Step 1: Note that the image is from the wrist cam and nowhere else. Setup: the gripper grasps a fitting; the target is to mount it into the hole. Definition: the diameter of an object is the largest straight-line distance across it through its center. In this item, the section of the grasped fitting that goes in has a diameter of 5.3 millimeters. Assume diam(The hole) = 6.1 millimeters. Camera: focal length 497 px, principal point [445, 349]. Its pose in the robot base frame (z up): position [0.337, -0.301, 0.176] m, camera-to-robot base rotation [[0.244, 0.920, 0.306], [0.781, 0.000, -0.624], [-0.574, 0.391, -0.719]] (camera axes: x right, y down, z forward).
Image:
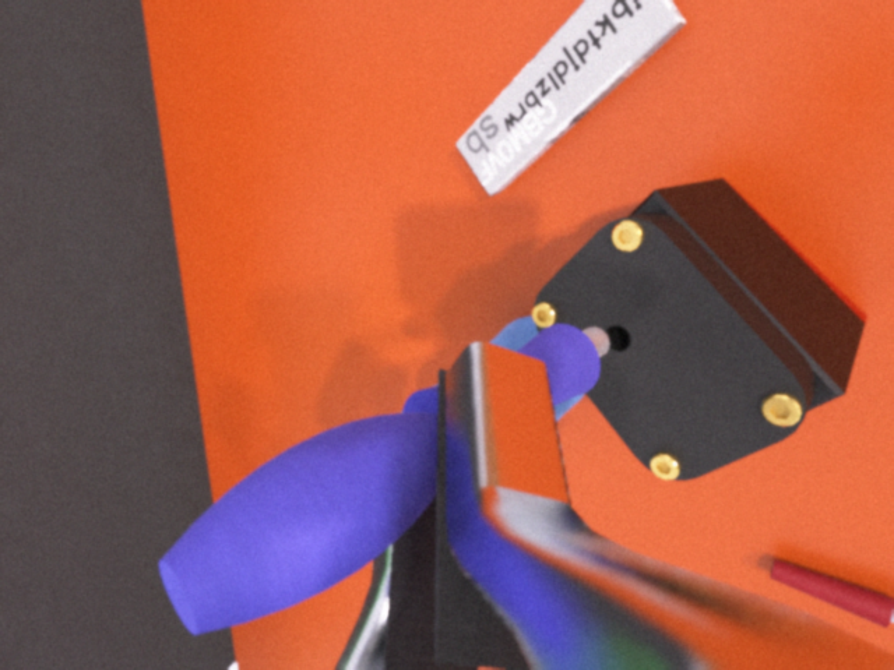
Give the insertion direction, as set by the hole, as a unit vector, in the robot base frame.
[0.11, 0.08, -0.99]
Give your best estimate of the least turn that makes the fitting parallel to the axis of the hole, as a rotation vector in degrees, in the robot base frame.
[0, 0, 0]
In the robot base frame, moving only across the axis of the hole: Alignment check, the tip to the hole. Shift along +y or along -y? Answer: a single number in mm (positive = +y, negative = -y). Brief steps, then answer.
Move right ≈ -6.5 mm, along [0.23, 0.97, 0.10]
Move down in the image ≈ 9.0 mm, along [0.97, -0.24, 0.09]
y: -6.5 × 0.97 + 9.0 × -0.24 = -8.5 mm
Final answer: -8.5
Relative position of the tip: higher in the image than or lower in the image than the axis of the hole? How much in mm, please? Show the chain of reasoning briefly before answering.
Tip at [595, 341], hole at [616, 338]
Gap along the axis ≈ 26.8 mm
Pushed straight in, it lands at [652, 306]
Its miss has a component of 39.1 px up in the image
Scale that way ≈ 4.36 px/mm
Offset = 39.1 / 4.36 = 9.0 mm
Final answer: higher, 9.0 mm
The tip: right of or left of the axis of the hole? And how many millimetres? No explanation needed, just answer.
right, 6.5 mm
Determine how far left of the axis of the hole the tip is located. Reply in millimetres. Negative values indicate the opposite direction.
-6.5
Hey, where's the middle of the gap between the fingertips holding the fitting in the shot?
[455, 407]
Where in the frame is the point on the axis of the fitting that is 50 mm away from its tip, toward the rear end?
[379, 473]
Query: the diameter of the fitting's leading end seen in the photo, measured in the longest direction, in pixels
31 px
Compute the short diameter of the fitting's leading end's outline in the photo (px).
27 px
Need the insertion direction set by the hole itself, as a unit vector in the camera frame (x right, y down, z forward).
[0.66, -0.29, 0.70]
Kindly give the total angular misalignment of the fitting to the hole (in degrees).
0 degrees
